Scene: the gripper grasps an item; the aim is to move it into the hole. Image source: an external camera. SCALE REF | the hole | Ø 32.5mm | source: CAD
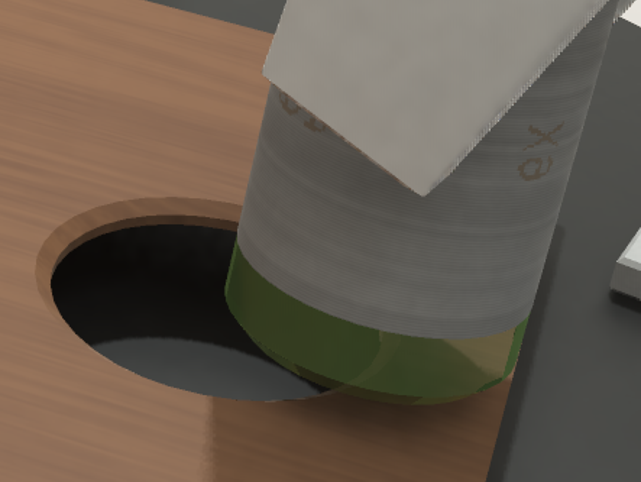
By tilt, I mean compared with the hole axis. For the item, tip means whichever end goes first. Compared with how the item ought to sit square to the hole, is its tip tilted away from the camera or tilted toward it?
Toward it
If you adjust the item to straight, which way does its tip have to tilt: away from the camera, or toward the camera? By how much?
Away from the camera, 5.4 degrees
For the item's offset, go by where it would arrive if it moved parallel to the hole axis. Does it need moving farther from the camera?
Yes.
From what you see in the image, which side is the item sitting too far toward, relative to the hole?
The right
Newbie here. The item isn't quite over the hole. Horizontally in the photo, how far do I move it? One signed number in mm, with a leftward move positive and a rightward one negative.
+14.3 mm
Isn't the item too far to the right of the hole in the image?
Yes
